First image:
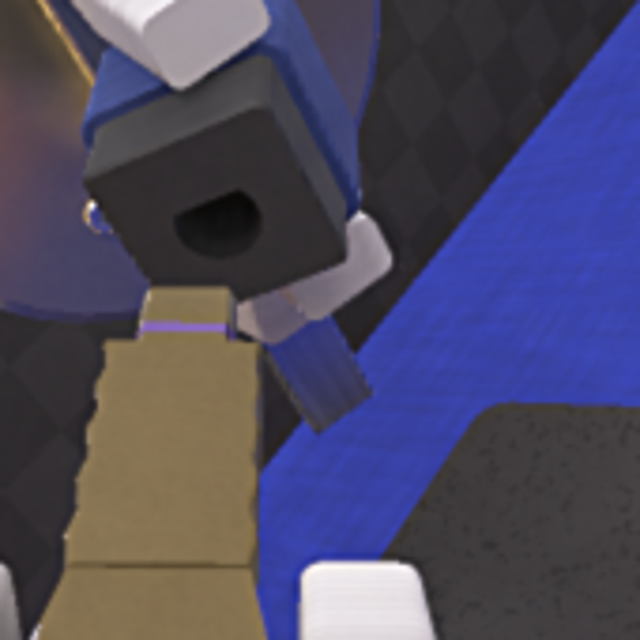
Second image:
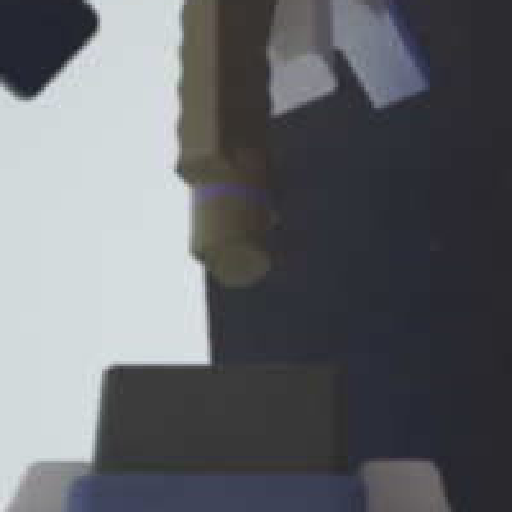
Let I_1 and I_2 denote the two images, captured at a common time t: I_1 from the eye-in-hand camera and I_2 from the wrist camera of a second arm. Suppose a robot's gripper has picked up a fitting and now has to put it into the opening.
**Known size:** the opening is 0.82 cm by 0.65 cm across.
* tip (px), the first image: (190, 309)
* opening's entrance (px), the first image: (217, 222)
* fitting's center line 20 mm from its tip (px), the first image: (173, 468)
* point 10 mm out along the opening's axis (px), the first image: (211, 287)
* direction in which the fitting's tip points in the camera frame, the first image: [0.01, -0.60, 0.80]
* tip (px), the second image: (229, 265)
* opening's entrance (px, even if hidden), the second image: (232, 404)
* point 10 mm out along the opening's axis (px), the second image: (236, 303)
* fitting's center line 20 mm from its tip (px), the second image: (228, 105)
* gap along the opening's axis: 0.0132 m
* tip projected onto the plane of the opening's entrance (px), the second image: (223, 399)
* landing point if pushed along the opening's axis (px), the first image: (201, 222)
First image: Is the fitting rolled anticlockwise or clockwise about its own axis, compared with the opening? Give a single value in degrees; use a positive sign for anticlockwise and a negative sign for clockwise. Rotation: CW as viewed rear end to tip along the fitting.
-27
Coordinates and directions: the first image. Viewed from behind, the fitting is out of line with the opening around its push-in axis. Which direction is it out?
Clockwise
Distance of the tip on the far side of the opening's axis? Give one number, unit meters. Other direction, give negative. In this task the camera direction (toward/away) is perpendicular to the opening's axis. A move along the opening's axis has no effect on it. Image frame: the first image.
0.0002
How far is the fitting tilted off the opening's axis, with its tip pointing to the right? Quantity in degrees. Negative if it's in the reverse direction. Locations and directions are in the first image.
-1
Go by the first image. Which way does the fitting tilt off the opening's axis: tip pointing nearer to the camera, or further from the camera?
further
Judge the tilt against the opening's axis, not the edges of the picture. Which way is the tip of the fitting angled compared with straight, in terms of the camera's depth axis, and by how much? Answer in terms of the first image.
Away from the camera, 4°
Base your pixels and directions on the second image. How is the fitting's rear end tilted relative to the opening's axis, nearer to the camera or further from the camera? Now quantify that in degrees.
further, 3°
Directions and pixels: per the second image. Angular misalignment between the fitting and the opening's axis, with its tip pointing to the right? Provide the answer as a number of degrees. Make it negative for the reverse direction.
3
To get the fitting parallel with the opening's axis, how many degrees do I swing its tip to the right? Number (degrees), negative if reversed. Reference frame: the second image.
-3
